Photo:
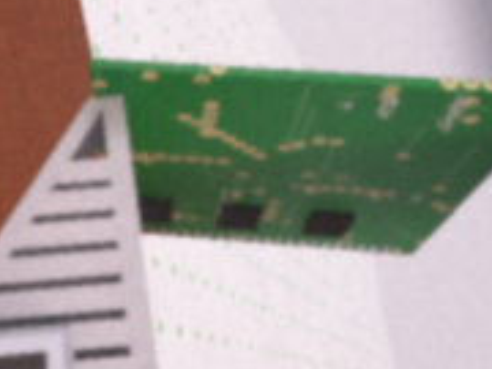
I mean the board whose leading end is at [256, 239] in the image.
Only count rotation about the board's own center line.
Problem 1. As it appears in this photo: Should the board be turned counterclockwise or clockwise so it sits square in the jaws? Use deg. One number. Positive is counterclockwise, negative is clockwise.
10
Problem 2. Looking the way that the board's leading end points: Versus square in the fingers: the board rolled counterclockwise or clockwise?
Clockwise
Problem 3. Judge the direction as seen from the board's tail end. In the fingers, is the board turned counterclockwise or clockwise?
Clockwise
